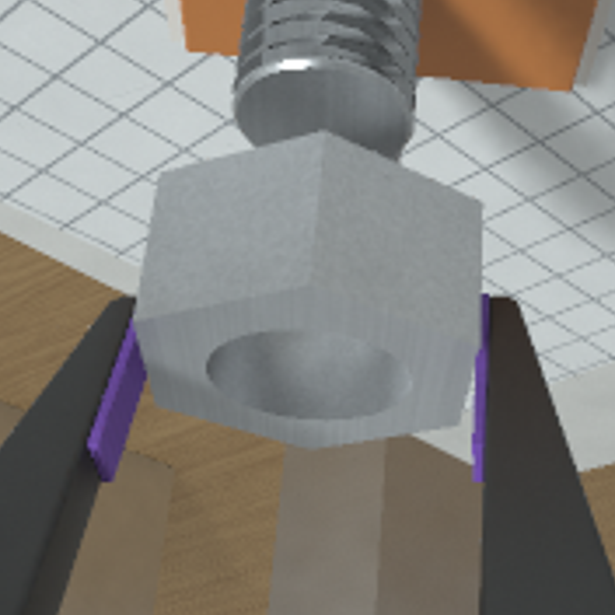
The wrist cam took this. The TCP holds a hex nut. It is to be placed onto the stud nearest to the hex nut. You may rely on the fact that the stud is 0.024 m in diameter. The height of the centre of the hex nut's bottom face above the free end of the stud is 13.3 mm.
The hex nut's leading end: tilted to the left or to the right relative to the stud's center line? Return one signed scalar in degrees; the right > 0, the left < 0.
0
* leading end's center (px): (323, 236)
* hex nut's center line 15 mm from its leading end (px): (313, 338)
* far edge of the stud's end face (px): (318, 173)
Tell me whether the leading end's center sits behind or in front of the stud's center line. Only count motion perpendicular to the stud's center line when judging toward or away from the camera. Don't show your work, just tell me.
behind
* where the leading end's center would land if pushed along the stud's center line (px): (331, 152)
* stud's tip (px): (323, 124)
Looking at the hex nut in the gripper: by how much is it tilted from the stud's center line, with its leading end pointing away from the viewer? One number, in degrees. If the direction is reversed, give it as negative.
0
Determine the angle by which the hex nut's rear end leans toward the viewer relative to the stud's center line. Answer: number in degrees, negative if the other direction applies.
0
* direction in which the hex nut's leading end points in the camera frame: [0.00, -0.88, 0.47]
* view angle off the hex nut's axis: 57°
